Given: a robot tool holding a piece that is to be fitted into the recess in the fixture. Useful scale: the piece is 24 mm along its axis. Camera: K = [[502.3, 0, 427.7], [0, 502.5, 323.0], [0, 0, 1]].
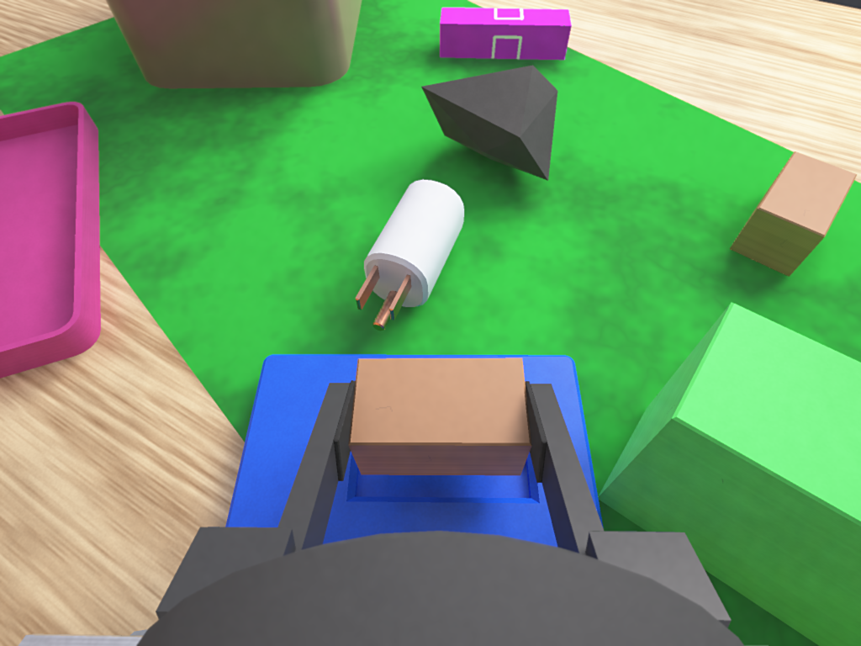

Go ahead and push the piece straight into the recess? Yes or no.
Yes. It's lined up and straight, so slide it straight in.
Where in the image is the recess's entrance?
[442, 442]
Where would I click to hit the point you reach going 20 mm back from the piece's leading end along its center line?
[439, 404]
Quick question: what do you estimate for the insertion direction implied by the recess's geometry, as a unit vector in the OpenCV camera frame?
[0.02, 0.56, 0.83]
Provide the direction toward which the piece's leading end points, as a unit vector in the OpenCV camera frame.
[0.03, 0.57, 0.82]
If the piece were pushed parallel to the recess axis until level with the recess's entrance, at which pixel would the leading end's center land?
[440, 446]
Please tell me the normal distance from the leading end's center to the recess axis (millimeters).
1 mm
